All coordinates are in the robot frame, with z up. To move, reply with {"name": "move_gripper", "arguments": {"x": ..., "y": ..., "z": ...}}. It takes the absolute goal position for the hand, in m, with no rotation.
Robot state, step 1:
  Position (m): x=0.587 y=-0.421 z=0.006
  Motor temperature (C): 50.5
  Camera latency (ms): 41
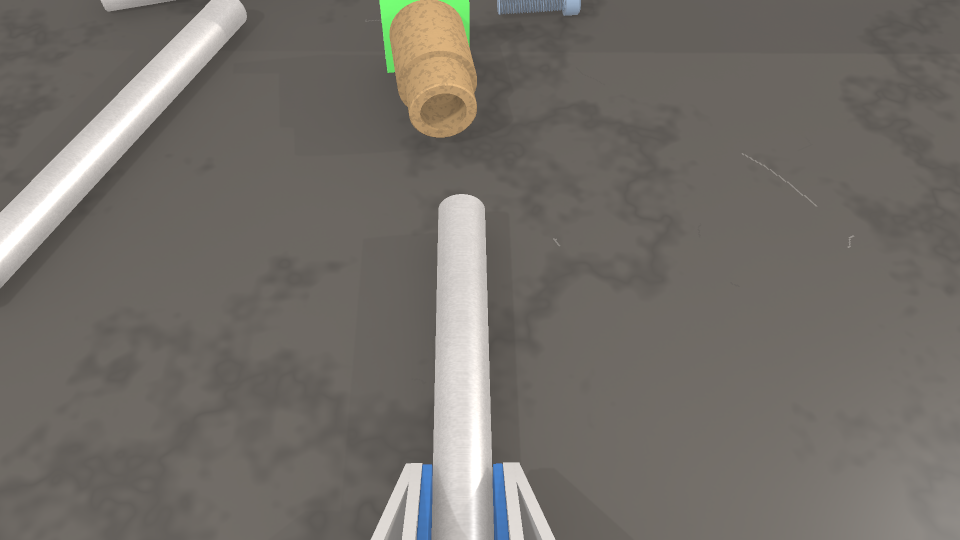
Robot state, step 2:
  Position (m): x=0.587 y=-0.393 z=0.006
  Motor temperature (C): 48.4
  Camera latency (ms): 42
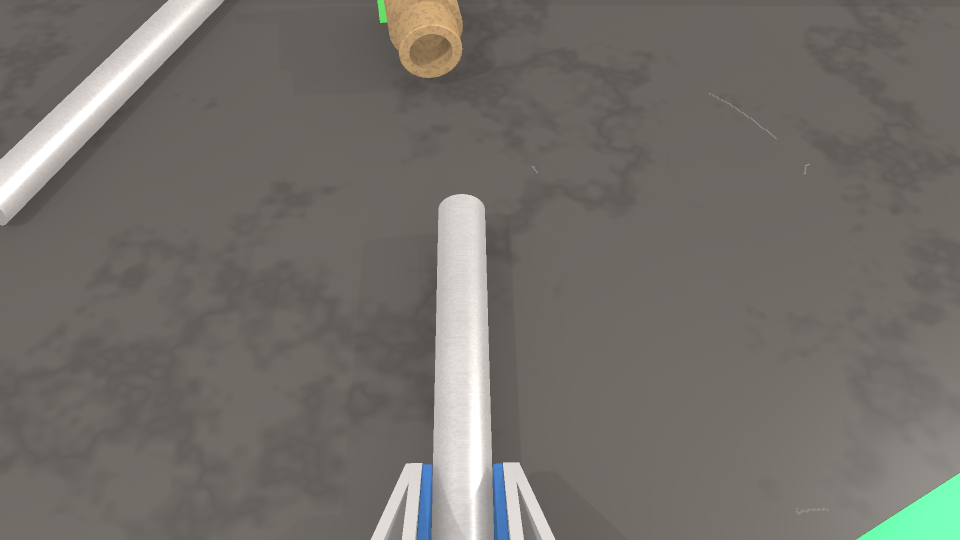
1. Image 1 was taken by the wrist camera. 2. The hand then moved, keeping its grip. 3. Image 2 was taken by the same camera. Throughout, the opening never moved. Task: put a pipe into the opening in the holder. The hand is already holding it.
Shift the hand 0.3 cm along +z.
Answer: {"name": "move_gripper", "arguments": {"x": 0.587, "y": -0.393, "z": 0.009}}
